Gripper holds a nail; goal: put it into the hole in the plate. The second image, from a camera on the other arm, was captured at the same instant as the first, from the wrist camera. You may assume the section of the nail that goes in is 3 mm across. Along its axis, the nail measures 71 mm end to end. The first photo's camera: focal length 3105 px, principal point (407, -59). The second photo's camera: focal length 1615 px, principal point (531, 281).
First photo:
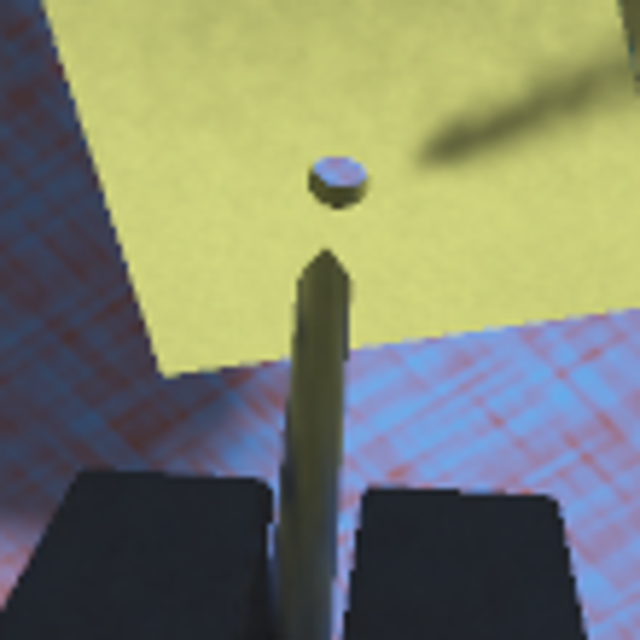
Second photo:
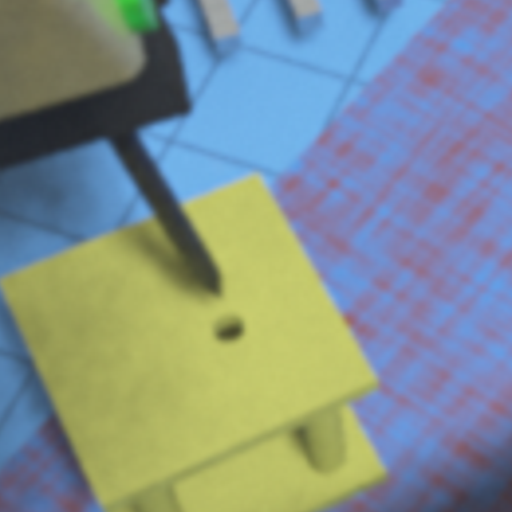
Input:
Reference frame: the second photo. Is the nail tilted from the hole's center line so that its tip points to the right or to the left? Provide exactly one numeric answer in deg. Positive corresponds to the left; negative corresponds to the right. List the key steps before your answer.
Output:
Tip at (221, 297)
20 mm back along its center line: (157, 193)
If it were straight, that would be at (194, 192)
The difference has a component of 36.7 px to the left
At about 10.45 px/mm, that's 36.7 / 10.45 = 3.5 mm
Its rear end leans asin(3.5 / 20) = 10° that way, so its tip points to the right
Answer: -10
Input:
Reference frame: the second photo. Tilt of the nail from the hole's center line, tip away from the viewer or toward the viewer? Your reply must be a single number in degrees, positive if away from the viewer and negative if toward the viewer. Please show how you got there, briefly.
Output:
Tip at (221, 297)
20 mm back along its center line: (157, 193)
If it were straight, that would be at (194, 192)
The difference has a component of 10.1 px away from the viewer
At about 8.29 px/mm, that's 10.1 / 8.29 = 1.2 mm
Its rear end leans asin(1.2 / 20) = 3° that way, so its tip points toward the viewer
Answer: -3
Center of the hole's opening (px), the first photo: (338, 182)
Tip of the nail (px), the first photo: (326, 251)
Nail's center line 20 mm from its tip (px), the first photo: (314, 418)
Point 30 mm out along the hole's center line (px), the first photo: (287, 517)
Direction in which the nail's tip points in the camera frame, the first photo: [0.01, -0.32, 0.95]
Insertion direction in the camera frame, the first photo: [0.06, -0.49, 0.87]
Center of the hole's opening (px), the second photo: (228, 328)
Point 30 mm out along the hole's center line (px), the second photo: (189, 174)
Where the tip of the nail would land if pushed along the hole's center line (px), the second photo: (228, 328)
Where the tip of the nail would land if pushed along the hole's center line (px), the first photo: (337, 182)
